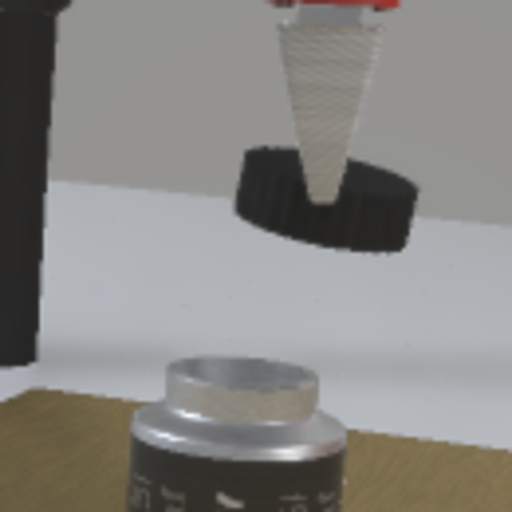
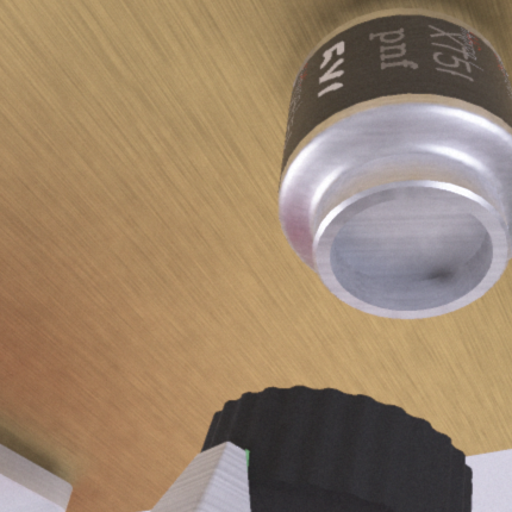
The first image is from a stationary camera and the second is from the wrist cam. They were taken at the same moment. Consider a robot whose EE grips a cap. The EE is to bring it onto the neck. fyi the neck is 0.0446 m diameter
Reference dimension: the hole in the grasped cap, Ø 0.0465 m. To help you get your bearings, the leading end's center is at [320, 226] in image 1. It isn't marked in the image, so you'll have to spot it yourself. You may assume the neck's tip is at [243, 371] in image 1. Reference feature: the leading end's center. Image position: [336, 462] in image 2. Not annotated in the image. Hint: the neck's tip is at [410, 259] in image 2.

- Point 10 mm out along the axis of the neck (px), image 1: [246, 337]
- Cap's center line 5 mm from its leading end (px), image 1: [323, 210]
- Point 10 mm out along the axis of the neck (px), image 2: [413, 292]
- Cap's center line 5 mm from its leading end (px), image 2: [332, 487]
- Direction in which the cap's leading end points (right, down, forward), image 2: [0.21, -0.68, 0.70]
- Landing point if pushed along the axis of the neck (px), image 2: [340, 289]
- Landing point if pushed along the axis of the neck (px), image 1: [308, 377]
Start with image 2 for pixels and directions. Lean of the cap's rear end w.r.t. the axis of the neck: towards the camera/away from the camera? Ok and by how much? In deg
0°
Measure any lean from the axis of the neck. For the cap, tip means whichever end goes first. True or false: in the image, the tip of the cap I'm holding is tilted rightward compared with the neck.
True
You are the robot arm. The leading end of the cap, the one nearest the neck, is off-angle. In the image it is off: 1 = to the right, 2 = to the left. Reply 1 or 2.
1
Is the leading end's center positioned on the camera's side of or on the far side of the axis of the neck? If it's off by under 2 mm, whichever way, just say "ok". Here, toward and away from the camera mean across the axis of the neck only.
Far side
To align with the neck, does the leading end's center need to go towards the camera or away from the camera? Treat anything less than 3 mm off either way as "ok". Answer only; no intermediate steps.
Towards
